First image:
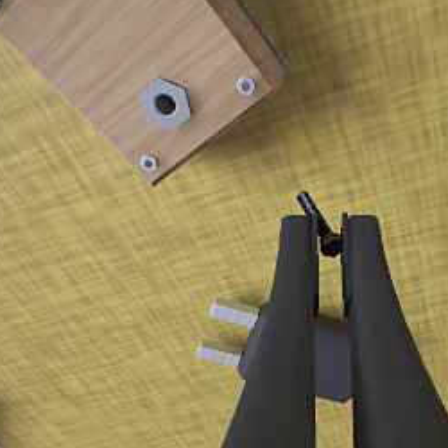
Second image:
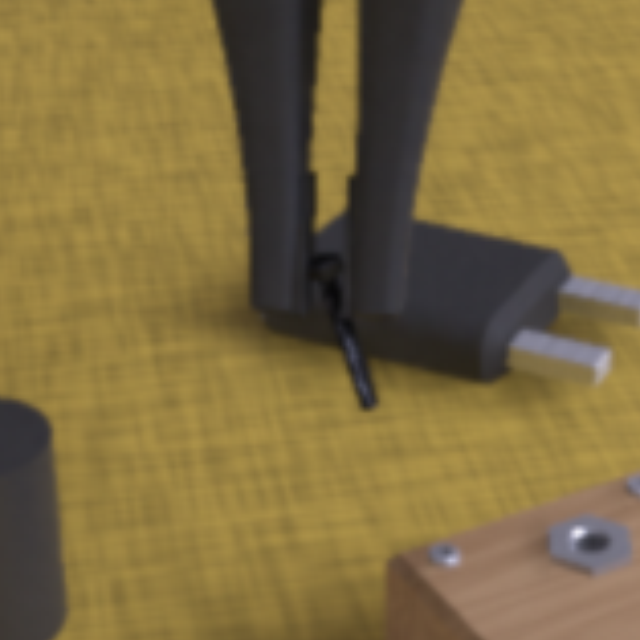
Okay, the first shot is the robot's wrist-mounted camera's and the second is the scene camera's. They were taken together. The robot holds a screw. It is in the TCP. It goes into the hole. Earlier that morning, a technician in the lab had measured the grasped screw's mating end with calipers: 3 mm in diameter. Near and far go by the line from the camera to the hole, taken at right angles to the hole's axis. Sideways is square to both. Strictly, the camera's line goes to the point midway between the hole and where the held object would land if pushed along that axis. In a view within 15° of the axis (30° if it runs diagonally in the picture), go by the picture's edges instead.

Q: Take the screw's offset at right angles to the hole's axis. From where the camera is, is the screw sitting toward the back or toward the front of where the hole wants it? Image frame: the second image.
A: back
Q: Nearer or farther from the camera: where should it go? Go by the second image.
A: nearer
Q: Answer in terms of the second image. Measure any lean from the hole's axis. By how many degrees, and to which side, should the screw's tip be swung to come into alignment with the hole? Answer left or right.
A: 16 degrees, left
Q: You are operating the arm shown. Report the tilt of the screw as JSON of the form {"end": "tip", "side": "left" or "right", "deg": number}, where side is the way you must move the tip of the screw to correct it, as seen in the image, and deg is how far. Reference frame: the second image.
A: {"end": "tip", "side": "left", "deg": 16}
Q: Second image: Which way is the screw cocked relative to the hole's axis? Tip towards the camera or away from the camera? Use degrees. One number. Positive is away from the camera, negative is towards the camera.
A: -1
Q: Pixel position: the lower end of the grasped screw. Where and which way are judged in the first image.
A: x=302, y=196
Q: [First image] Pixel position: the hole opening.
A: x=165, y=105
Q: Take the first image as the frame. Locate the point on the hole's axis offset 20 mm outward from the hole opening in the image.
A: x=138, y=136
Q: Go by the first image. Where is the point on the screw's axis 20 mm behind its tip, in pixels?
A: x=329, y=239
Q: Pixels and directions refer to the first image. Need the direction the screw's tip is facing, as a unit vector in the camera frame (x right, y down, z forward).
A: [-0.28, -0.54, 0.79]
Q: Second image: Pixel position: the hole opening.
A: x=590, y=540
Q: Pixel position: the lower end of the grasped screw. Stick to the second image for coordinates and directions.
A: x=370, y=406
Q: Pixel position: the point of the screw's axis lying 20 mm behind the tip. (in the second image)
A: x=328, y=280
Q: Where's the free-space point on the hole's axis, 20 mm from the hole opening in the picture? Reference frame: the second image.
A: x=596, y=407
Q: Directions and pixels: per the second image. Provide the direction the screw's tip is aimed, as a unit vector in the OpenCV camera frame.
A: [0.26, 0.88, 0.39]
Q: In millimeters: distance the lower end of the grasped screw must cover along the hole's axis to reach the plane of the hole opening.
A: 6 mm
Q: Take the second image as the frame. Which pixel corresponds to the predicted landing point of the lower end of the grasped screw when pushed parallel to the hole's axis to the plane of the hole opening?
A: x=370, y=445
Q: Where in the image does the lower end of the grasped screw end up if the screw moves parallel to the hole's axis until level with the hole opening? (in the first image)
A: x=302, y=184
